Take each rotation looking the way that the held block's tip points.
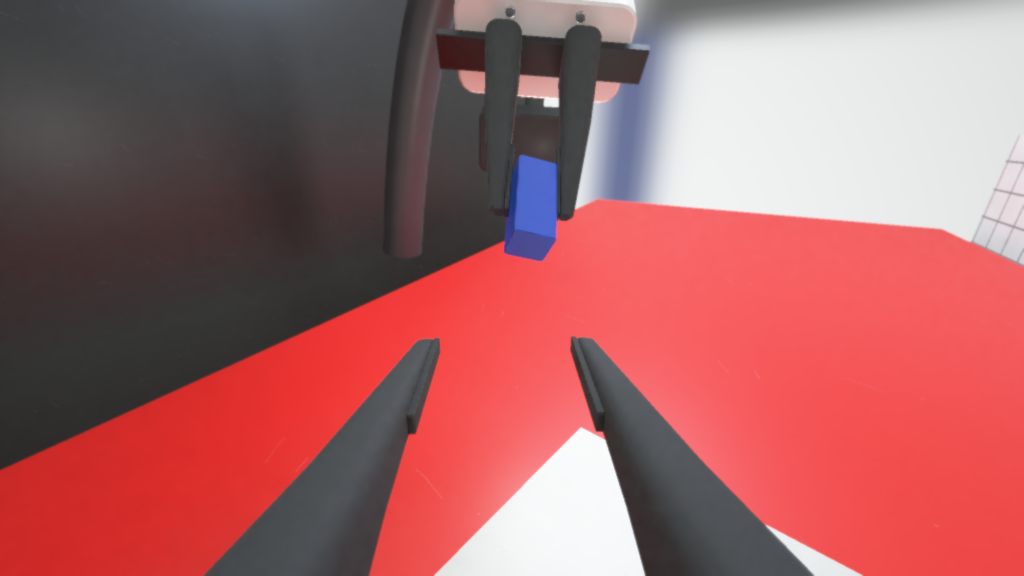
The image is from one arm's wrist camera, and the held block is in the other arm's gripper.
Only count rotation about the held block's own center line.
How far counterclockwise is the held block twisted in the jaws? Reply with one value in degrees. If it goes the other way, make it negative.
14

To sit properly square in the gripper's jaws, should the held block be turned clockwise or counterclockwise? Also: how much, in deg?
14° clockwise
